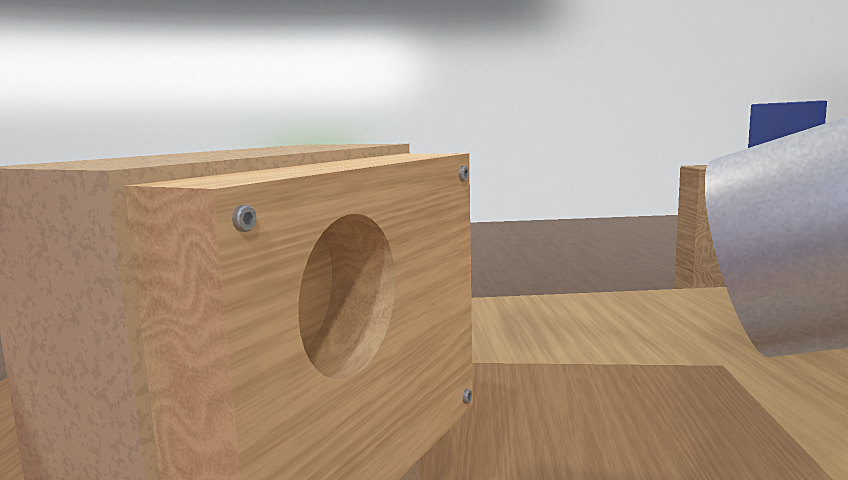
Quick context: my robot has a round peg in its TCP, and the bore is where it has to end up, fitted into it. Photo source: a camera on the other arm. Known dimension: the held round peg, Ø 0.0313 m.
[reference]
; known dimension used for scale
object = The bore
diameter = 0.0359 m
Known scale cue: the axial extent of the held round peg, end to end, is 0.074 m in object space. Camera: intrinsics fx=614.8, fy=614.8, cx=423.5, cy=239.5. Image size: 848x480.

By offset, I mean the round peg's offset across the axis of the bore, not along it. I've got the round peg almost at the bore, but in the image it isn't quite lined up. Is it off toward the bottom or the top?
top
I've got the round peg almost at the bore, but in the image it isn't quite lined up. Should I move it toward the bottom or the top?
bottom
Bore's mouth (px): (352, 296)
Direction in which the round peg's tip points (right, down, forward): [-0.75, 0.25, 0.62]
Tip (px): (743, 255)
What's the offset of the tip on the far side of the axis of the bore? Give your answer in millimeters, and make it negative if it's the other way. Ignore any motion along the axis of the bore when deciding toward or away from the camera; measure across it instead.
-4.0
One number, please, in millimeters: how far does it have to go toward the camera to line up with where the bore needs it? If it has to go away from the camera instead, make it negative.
-4.0 mm
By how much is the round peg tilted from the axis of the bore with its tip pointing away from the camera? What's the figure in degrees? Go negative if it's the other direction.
13
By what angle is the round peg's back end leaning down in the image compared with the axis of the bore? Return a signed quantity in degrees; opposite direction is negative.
-17
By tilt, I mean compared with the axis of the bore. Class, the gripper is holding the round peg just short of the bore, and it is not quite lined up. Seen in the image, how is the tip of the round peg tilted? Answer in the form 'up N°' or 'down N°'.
down 17°
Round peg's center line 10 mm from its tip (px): (817, 239)
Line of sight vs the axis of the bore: 56 deg
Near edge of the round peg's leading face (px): (715, 253)
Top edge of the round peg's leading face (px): (719, 161)
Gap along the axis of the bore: 74.5 mm
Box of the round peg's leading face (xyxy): [704, 159, 778, 357]
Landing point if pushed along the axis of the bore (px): (348, 228)
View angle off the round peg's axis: 78 deg
